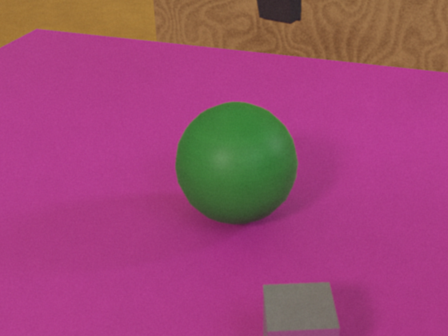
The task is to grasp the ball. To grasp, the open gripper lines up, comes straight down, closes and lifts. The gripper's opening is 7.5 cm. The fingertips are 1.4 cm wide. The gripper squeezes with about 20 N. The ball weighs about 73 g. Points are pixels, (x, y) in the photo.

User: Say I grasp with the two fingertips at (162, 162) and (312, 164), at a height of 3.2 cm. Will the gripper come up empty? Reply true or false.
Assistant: false
